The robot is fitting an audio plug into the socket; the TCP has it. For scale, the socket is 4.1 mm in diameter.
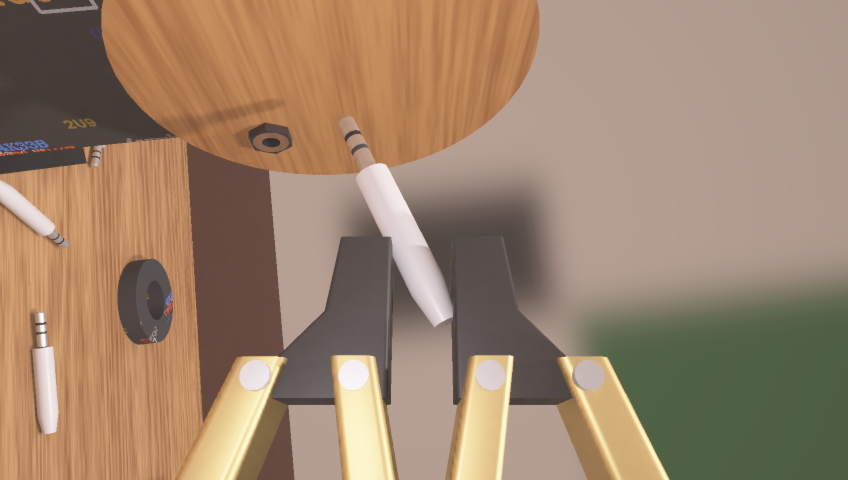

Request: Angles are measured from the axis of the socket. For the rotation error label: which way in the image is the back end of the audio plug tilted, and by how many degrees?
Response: Right, 18°
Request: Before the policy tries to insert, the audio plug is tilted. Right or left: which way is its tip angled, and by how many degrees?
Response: Left, 18 degrees
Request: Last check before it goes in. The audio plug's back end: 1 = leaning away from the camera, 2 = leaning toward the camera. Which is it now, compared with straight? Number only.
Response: 2
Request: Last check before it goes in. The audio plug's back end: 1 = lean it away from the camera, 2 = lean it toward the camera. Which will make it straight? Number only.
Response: 1
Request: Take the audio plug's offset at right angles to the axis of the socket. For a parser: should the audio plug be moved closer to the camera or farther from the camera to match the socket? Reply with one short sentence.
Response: It should be moved farther from the camera.
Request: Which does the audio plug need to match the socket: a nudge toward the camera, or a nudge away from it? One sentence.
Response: It needs a nudge away from the camera.
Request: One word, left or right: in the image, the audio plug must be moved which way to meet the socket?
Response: left
